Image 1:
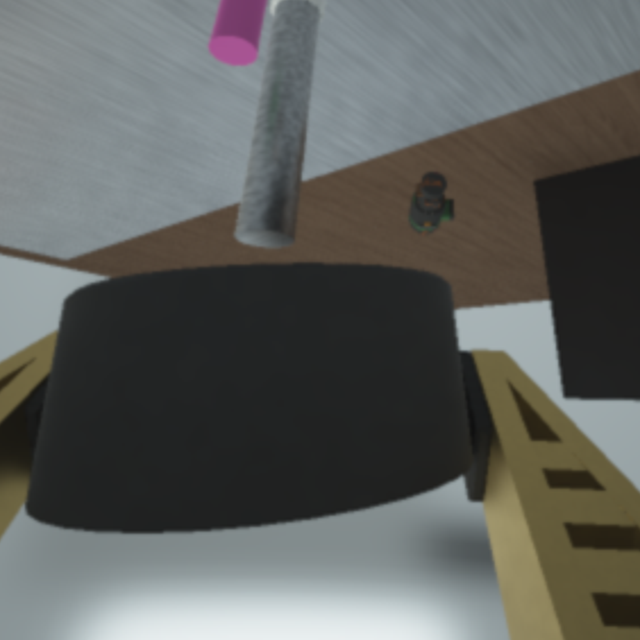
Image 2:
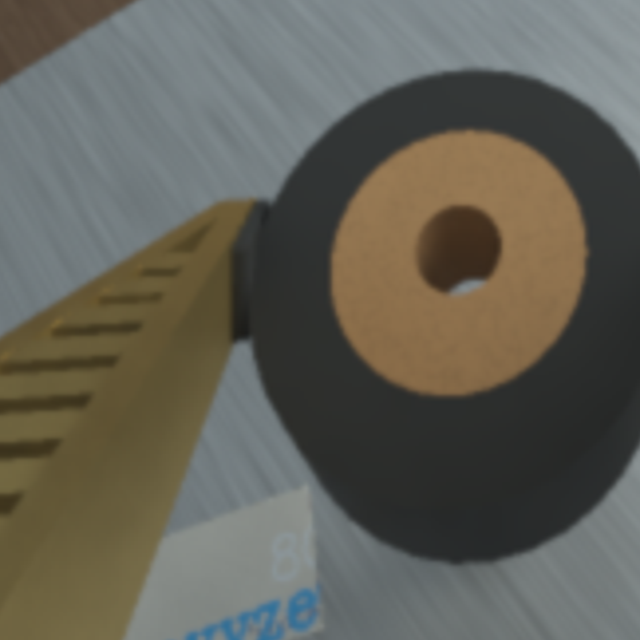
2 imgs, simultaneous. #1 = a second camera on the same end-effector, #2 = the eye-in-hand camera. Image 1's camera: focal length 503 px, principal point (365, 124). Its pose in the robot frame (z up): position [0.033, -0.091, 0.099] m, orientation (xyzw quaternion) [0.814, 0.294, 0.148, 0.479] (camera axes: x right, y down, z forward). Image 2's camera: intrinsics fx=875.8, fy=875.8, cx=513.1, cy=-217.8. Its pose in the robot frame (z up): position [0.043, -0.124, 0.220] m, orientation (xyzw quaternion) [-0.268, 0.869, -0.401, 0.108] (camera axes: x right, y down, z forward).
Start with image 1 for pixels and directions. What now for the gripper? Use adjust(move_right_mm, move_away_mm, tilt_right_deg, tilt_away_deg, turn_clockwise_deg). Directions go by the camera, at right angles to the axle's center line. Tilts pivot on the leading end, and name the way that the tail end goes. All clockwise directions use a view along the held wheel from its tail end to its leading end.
adjust(-1.9, 0.0, -6, -4, 0)
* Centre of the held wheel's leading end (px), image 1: (270, 294)
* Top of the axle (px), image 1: (264, 238)
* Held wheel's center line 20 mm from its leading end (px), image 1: (266, 459)
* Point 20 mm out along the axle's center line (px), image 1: (243, 387)
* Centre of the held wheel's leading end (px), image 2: (475, 321)
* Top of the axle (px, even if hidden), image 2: (488, 342)
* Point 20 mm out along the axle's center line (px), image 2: (490, 290)
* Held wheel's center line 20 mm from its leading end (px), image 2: (459, 251)
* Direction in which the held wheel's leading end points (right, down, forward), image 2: [0.08, 0.80, 0.60]
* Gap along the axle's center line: 8.0 mm
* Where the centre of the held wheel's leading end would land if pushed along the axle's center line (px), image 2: (475, 340)
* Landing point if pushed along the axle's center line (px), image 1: (277, 240)
